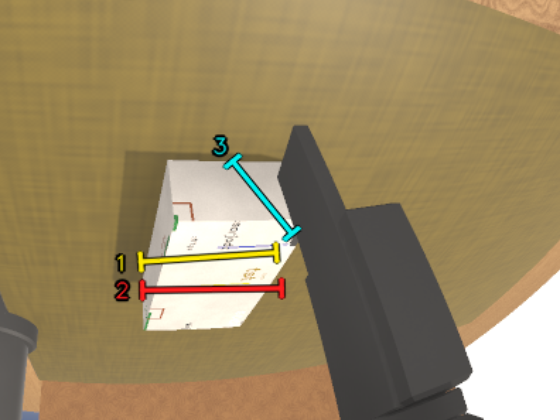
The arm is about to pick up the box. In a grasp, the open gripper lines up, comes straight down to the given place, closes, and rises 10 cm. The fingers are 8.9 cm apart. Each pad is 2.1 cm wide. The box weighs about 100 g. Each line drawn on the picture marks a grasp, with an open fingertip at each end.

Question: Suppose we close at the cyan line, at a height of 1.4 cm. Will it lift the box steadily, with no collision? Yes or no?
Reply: No
